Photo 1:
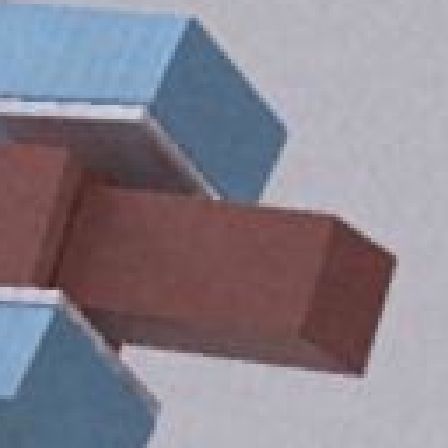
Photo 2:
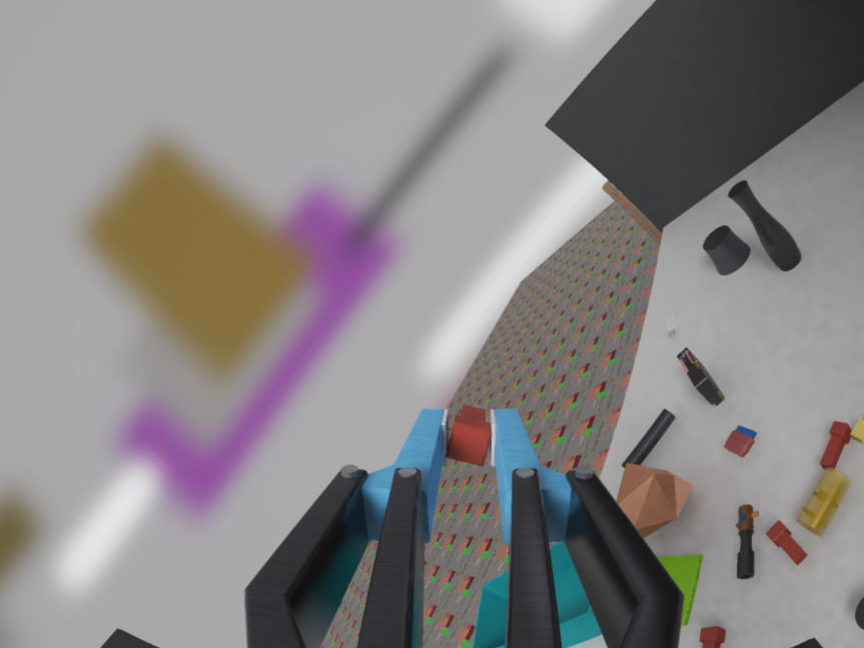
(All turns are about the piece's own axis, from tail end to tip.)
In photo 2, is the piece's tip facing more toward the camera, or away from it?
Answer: Away
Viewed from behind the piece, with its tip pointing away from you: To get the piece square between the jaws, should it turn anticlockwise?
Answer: Yes
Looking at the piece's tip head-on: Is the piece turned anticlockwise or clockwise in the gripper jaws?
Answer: Anticlockwise
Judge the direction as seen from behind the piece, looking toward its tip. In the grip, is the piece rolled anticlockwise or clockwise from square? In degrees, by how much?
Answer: Clockwise, 14°
